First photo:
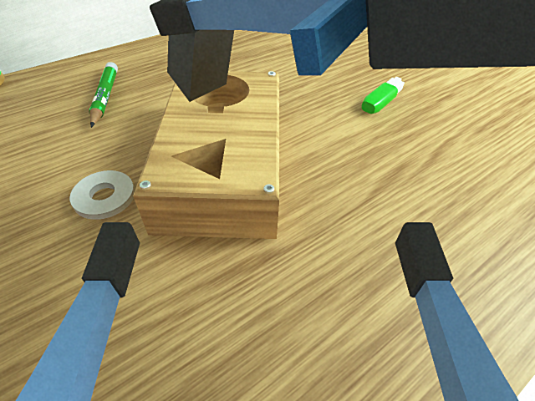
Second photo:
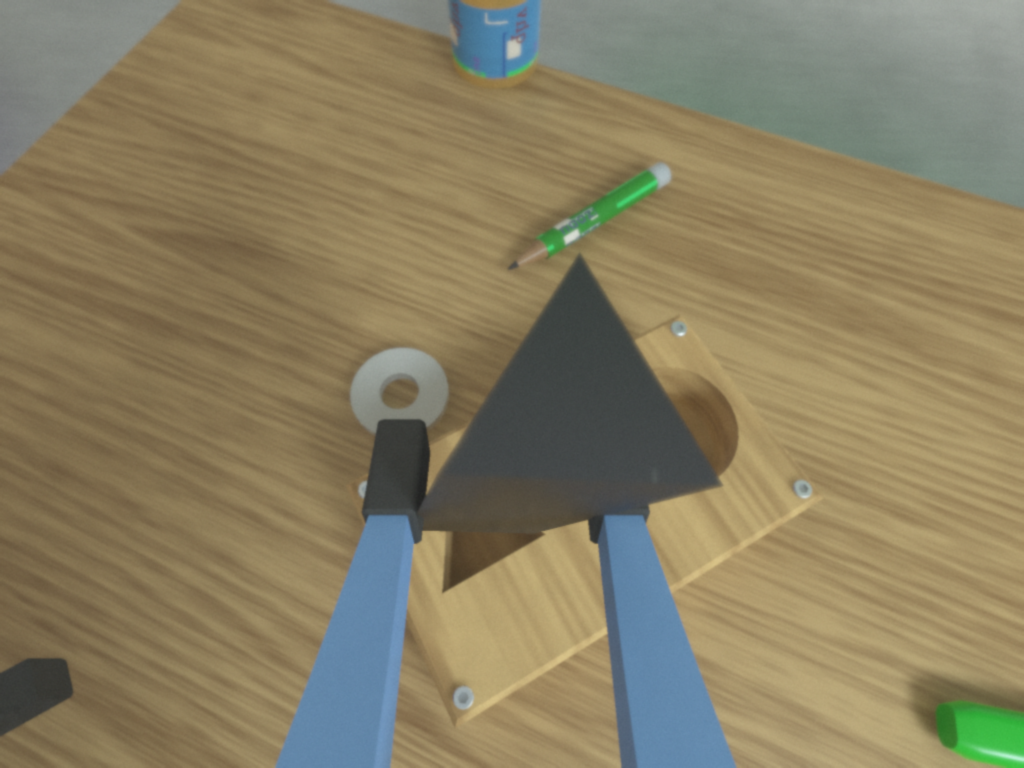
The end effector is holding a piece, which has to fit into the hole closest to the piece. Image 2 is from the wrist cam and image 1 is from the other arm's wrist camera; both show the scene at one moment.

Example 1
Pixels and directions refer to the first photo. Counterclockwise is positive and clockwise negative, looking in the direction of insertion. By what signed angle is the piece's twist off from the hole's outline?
-28.9°
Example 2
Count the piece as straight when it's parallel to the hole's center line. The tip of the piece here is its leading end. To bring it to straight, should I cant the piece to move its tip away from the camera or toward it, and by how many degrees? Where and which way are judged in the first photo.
Tip away from the camera, 3.8°
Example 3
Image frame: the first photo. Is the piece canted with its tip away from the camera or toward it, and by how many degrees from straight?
Tip toward the camera, 3.8°
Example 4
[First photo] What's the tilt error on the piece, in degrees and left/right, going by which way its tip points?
12.1° left
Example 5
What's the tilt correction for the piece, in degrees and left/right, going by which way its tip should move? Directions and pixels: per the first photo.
12.1° right
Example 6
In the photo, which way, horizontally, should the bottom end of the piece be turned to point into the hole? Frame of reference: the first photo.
Right
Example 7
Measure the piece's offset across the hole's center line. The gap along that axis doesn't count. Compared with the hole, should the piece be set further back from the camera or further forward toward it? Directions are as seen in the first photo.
Further forward
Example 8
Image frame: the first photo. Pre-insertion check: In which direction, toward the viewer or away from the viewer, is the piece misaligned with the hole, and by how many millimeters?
Away from the viewer, 1.0 mm
